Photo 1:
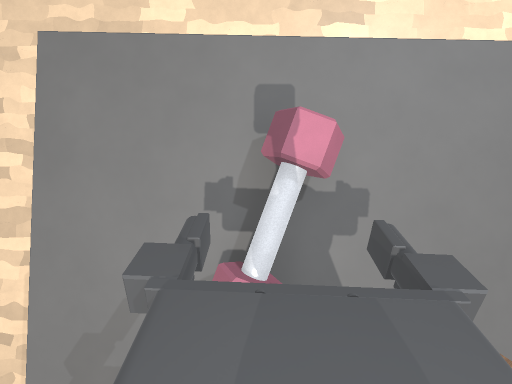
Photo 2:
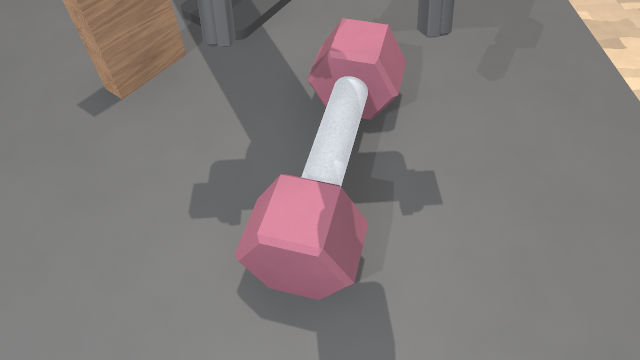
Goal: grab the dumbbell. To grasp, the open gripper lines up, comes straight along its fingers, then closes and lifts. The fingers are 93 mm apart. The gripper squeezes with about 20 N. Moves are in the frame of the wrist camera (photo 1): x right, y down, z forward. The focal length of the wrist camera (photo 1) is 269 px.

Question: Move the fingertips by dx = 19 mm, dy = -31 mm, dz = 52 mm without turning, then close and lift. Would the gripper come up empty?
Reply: Yes

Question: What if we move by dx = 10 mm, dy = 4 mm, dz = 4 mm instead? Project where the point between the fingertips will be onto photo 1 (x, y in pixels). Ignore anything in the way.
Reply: (305, 237)

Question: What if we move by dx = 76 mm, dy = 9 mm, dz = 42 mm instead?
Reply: (385, 235)
